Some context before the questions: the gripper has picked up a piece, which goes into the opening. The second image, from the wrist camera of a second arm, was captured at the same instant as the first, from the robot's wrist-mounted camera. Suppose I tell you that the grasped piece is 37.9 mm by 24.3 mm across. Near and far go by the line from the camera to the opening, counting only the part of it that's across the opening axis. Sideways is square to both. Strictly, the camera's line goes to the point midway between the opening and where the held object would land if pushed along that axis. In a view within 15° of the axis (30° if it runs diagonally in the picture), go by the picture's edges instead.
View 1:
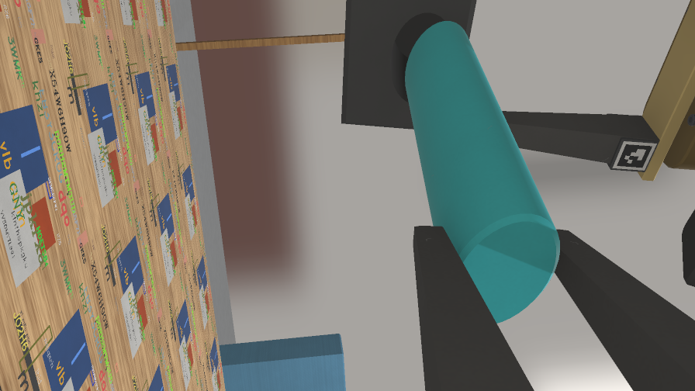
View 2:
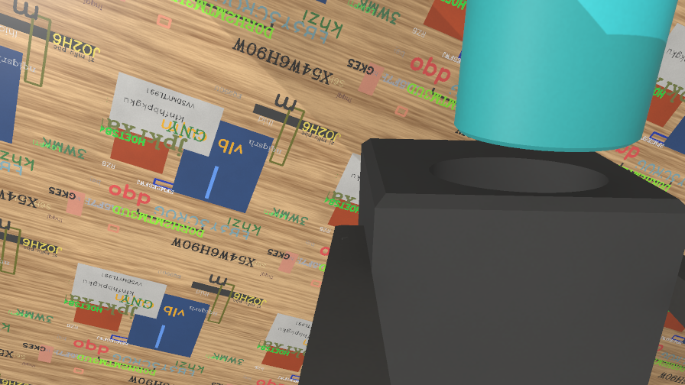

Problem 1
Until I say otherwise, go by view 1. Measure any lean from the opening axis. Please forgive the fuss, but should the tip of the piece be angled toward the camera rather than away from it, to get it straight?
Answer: No

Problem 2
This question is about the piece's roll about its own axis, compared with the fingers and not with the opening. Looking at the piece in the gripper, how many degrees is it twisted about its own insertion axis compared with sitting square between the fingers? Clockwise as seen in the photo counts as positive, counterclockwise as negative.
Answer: 6.4°

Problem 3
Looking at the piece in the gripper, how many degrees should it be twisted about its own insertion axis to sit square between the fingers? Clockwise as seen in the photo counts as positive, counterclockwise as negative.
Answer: -6.4°

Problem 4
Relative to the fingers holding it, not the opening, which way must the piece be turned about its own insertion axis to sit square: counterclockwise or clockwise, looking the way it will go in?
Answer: Counterclockwise

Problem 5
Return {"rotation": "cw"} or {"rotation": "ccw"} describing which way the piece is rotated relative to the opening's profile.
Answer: {"rotation": "cw"}

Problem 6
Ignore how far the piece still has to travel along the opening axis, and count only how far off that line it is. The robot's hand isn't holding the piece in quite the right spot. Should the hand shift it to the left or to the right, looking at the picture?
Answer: It should shift it to the left.

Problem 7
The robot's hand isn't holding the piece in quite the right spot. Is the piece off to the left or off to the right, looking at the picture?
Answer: It's off to the right.

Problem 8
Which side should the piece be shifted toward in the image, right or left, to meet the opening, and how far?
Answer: Left, 5 mm

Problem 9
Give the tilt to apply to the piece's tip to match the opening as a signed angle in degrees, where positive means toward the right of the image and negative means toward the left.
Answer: +5.1°

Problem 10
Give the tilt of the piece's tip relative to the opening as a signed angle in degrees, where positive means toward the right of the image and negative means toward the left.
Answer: -5.1°

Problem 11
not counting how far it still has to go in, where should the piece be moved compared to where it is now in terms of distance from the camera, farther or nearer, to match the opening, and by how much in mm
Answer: farther, 2 mm
